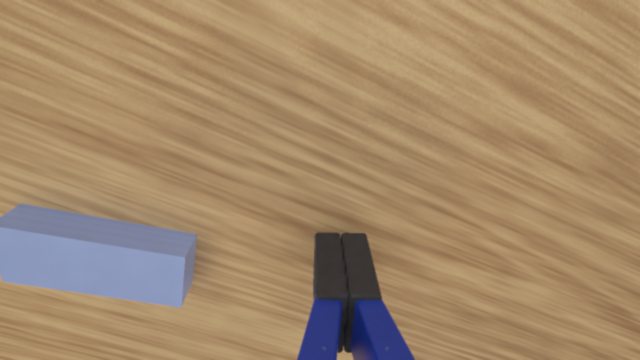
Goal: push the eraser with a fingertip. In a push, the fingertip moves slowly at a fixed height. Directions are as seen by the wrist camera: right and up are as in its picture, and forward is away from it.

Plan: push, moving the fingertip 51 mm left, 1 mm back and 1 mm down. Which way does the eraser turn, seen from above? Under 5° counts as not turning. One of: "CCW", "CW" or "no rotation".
no rotation

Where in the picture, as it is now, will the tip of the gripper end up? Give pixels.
[168, 263]
